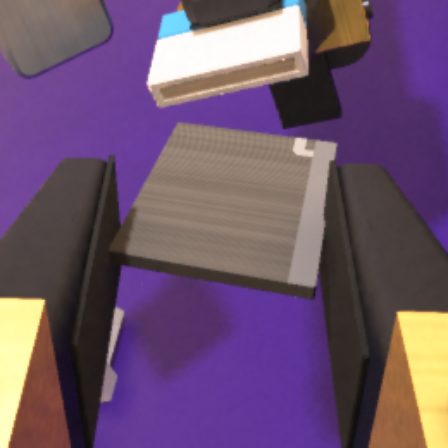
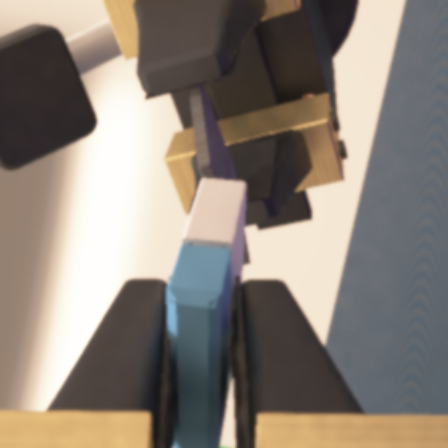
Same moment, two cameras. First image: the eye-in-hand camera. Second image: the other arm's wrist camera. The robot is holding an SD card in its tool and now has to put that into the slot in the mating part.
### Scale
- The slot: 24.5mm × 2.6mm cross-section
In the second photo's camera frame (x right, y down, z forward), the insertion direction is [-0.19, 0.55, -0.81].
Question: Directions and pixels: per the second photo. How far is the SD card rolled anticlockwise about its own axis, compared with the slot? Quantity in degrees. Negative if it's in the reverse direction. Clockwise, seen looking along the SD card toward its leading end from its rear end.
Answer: -19
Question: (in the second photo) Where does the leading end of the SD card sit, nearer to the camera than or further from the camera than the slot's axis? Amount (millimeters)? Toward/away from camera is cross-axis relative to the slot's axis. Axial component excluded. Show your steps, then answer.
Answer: The second photo: leading end at (226, 219), slot at (222, 259)
The first photo: leading end at (255, 137), slot at (226, 80)
Let g be the gap along the axis, d the offset away from the second photo's camera, and s the offset to the right in the second photo
s ≈ -1.0 mm
In the second photo it looks 7.0 mm out along the axis: 0.64 g - 0.77 d - 0.01 s = 7.0
In the first photo it looks 5.2 mm across the axis (right is positive): 0.84 d + 0.54 s = 5.2
Solving: g = 19.1 mm, d = 6.8 mm
So: further, 6.8 mm
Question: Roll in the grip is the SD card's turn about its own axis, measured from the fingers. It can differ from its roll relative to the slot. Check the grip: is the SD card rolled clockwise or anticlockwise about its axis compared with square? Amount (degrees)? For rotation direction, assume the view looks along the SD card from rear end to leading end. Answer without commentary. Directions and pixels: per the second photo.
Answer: clockwise, 1 degree
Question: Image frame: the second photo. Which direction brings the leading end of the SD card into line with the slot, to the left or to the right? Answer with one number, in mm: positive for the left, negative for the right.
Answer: -1.0
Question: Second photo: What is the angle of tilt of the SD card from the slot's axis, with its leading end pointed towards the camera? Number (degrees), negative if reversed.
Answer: -2
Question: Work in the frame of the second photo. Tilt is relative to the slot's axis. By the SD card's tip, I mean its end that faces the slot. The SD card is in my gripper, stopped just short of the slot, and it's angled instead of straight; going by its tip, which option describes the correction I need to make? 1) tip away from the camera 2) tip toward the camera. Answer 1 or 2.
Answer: 2
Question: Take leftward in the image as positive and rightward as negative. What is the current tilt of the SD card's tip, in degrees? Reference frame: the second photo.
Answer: -14°
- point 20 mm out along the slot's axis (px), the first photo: (218, 159)
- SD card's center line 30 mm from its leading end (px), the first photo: (212, 263)
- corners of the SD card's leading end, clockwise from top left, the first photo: (178, 121), (337, 142), (335, 154), (178, 133)
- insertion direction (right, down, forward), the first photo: [0.11, -0.59, 0.80]
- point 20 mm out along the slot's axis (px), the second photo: (239, 186)
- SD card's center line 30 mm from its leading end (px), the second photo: (212, 126)
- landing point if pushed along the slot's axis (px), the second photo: (208, 292)
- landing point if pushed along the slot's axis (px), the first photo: (258, 62)
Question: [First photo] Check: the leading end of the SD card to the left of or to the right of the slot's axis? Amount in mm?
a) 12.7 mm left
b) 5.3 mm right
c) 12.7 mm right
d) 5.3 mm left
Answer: b
